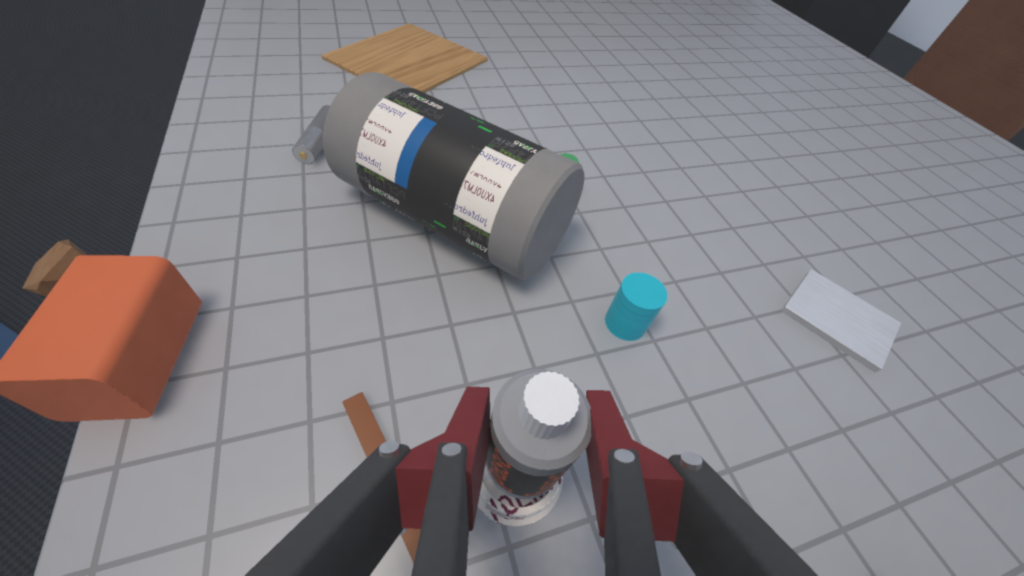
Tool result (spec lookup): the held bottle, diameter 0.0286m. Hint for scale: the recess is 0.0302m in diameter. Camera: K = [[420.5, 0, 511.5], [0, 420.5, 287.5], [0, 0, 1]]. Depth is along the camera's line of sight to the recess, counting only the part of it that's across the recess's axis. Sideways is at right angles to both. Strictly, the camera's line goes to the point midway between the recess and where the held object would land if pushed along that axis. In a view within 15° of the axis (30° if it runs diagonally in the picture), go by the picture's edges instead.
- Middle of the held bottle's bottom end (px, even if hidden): [523, 457]
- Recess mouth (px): [518, 464]
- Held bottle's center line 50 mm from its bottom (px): [544, 411]
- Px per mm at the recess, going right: 2.6
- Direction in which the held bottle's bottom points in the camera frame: [-0.10, 0.58, 0.81]
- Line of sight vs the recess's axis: 17 degrees
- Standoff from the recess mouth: 8.5 mm
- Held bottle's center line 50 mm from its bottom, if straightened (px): [547, 403]
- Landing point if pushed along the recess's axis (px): [520, 464]
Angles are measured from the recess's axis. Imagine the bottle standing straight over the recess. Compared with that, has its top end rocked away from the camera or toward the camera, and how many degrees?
Toward the camera, 3 degrees.
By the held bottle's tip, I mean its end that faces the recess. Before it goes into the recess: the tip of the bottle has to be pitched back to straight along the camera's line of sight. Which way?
Toward the lens
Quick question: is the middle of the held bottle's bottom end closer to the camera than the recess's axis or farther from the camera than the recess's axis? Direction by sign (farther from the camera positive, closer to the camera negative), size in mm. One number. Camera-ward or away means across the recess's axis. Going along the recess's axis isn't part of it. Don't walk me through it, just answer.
0.4
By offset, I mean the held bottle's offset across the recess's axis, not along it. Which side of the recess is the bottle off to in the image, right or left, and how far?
Right, 0.7 mm
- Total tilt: 3 degrees
